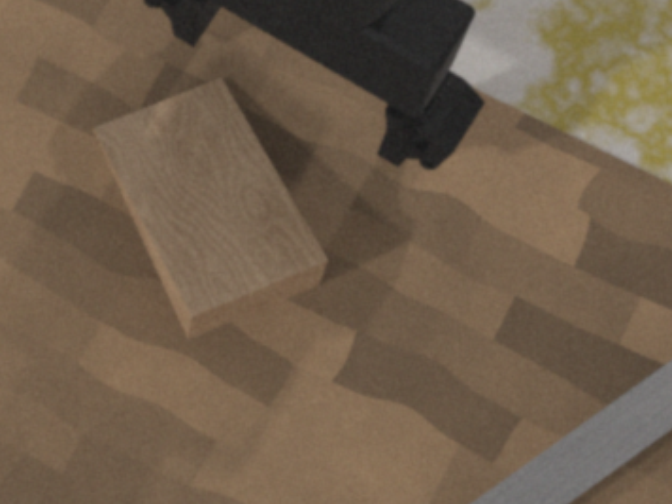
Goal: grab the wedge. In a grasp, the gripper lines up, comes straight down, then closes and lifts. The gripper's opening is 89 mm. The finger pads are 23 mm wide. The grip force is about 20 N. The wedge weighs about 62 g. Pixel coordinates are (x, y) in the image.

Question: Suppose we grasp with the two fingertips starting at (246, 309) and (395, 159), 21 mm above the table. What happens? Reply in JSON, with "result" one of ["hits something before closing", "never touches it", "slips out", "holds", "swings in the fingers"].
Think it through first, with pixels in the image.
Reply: Way in: a finger hits the wedge at (238, 292).
Answer: {"result": "hits something before closing"}
